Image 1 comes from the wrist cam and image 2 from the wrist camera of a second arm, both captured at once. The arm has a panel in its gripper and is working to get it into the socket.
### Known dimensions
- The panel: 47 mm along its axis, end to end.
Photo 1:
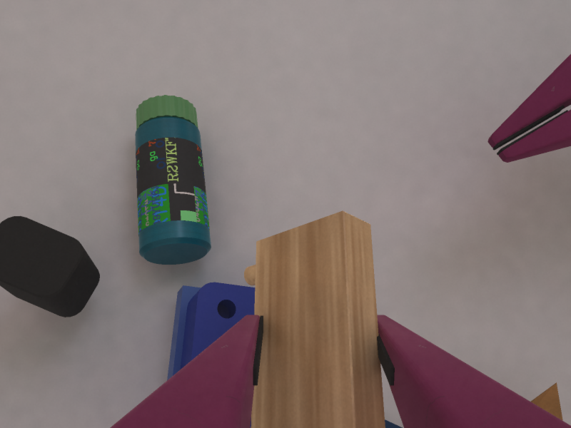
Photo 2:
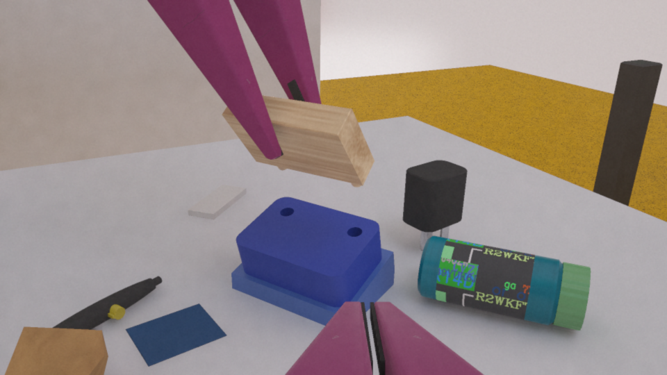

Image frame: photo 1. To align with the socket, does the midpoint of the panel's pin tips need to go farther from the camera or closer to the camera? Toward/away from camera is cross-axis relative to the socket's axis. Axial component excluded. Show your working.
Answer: Photo 1: leading end at (248, 337), socket at (222, 363)
Photo 2: leading end at (320, 173), socket at (319, 221)
Let g be the gap along the axis, d the offset away from photo 1's camera, and s the offset downward in photo 1
s ≈ -4.2 mm
In photo 1 it looks 10.8 mm out along the axis: 0.29 g + 0.96 d + 0.04 s = 10.8
In photo 2 it looks 23.2 mm out along the axis: 0.79 g - 0.6 d + 0.09 s = 23.2
Solving: g = 31.3 mm, d = 2.0 mm
So: Closer
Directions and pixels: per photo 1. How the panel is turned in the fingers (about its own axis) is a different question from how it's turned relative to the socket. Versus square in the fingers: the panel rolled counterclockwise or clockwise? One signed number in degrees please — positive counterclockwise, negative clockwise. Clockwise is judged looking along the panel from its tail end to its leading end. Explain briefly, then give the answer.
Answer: Across its leading end, its midline runs from (245, 416) to (250, 267)
Square in the fingers, that would run from (245, 416) to (250, 267)
So it's rolled about 0°
So: 0
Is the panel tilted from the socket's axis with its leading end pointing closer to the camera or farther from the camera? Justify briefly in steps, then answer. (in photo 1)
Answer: Leading end at (248, 337)
30 mm back along its center line: (316, 325)
If it were straight, that would be at (281, 319)
The difference has a component of 33.4 px farther from the camera
At about 3.11 px/mm, that's 33.4 / 3.11 = 10.7 mm
Its tail end leans asin(10.7 / 30) = 21° that way, so its leading end points closer to the camera
So: Closer
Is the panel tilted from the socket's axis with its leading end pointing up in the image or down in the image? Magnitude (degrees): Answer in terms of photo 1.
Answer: Up, 11°
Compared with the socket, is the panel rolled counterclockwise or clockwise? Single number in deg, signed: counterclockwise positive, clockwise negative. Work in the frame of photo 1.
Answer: 1
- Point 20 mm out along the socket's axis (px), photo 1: (237, 356)
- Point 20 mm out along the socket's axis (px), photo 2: (314, 190)
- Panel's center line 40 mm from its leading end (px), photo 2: (289, 122)
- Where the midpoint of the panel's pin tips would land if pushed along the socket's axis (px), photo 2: (327, 223)
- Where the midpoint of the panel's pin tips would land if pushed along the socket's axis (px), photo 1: (222, 350)
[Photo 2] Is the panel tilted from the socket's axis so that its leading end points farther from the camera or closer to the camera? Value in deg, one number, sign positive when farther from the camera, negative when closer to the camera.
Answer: 20
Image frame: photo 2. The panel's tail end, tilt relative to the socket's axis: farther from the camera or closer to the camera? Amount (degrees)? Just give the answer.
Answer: Closer, 20°
